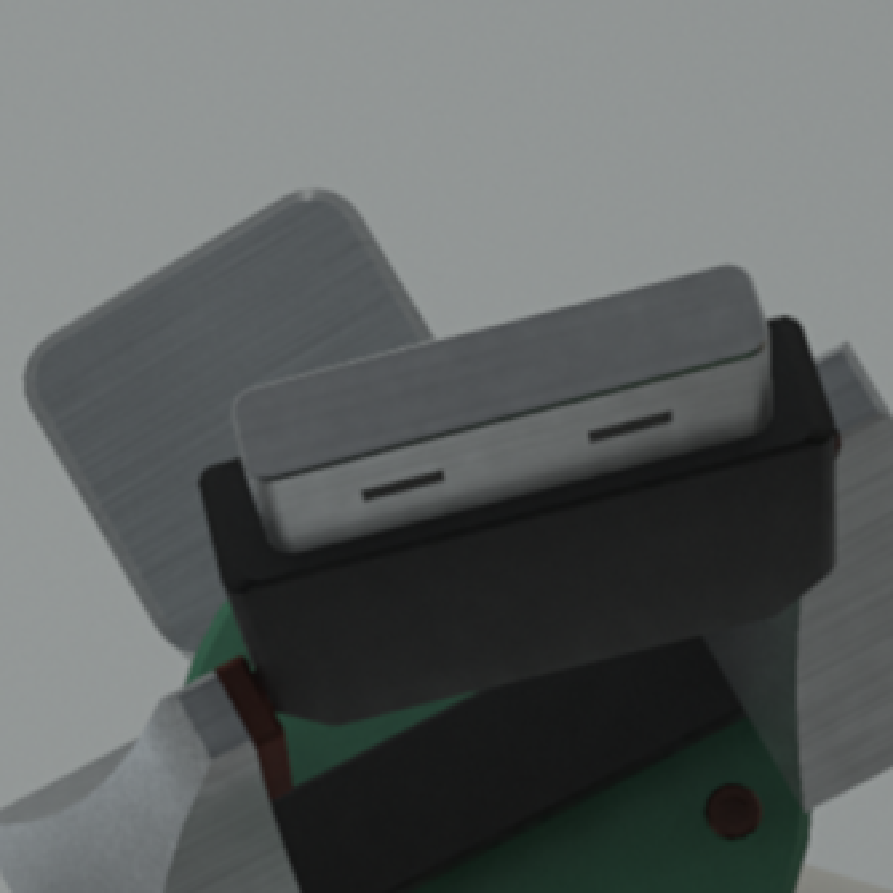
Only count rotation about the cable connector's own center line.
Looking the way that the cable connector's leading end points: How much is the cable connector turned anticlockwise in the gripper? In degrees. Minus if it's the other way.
+14.6
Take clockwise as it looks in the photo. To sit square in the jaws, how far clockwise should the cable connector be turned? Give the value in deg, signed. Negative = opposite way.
-14.6
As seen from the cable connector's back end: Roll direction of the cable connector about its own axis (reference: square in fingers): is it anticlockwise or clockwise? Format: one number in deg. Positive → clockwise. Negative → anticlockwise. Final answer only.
-14.6
